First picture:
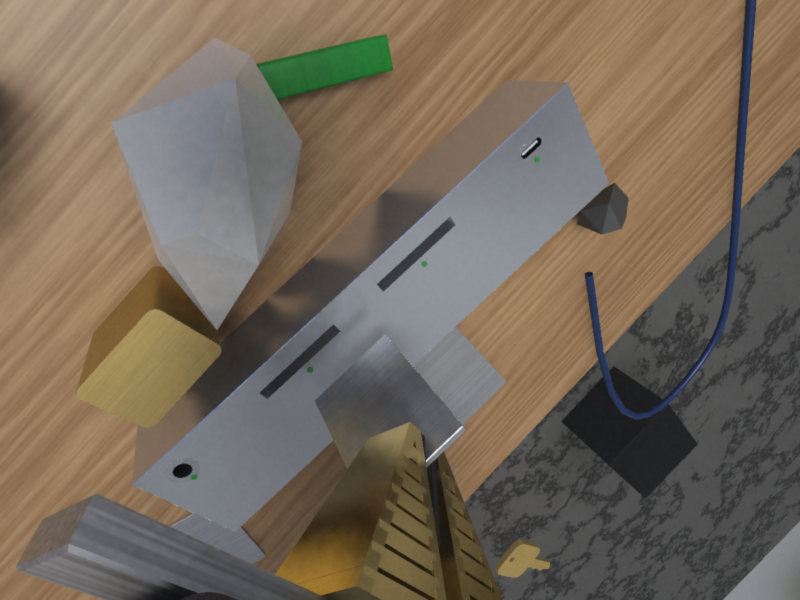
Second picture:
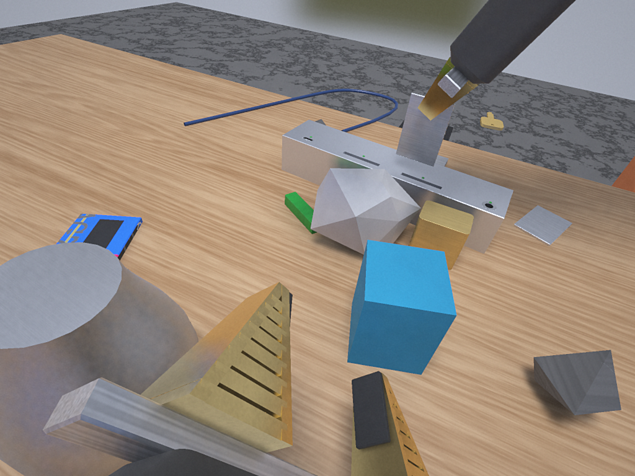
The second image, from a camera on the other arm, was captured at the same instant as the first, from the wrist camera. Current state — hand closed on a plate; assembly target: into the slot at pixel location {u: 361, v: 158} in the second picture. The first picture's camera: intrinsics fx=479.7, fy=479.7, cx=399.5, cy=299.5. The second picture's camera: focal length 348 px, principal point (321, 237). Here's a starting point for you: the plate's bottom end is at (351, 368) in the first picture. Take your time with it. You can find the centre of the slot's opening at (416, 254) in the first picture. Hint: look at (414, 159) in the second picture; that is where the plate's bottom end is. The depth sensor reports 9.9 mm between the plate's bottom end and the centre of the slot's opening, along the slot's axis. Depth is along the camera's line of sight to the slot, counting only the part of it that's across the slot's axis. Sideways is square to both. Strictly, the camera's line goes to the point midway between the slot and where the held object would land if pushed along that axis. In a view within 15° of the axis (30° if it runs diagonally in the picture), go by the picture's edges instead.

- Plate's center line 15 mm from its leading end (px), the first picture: (369, 396)
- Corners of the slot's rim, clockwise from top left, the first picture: (376, 284), (449, 216), (455, 224), (383, 291)
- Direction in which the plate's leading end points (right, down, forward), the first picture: [-0.42, -0.42, 0.80]
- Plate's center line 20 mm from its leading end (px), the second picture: (421, 135)
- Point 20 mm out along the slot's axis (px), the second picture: (365, 135)
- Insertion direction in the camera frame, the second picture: [-0.09, 0.74, 0.67]
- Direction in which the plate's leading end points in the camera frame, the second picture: [-0.10, 0.76, 0.64]
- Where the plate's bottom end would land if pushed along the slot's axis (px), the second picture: (411, 171)
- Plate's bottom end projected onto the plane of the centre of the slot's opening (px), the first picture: (342, 353)
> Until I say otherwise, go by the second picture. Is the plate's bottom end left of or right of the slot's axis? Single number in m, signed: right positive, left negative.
+0.0408
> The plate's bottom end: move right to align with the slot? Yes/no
No
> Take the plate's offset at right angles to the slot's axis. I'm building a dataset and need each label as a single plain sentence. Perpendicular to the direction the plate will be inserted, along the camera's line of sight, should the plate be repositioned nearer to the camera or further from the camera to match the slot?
It should be repositioned further from the camera.
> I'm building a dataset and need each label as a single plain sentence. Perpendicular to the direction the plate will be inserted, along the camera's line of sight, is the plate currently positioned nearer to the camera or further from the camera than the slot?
It is positioned nearer to the camera.
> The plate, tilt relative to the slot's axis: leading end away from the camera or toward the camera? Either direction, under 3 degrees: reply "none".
none
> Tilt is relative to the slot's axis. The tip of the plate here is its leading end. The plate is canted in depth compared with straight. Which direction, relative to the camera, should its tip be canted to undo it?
Away from the camera
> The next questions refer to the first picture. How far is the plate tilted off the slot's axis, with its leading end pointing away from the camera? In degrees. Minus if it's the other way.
-2
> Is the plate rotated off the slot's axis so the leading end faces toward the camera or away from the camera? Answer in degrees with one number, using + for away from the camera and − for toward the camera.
-2
